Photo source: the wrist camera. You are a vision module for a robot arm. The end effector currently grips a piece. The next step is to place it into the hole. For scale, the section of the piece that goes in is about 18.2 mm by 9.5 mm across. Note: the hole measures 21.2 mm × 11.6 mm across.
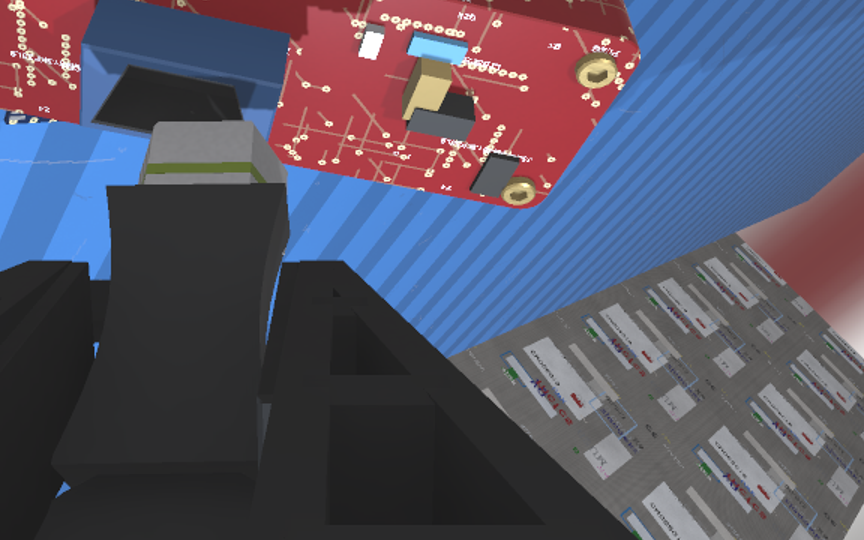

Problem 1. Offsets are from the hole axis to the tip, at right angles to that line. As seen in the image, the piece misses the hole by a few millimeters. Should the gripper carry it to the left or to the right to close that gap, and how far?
To the left, 5 mm

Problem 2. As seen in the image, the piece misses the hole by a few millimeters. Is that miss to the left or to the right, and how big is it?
To the right, 5 mm

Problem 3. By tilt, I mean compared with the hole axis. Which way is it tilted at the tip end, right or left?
left

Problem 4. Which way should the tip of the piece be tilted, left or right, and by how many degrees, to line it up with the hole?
Right, 5 degrees

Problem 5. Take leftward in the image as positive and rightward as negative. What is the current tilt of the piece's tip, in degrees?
5°

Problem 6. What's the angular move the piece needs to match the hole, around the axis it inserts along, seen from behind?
13 degrees clockwise

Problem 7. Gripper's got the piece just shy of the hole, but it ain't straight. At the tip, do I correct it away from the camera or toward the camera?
Away

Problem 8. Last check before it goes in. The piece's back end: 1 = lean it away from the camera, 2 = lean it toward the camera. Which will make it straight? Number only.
2

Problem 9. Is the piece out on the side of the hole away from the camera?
No

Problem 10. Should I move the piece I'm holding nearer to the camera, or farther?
I should move it farther.
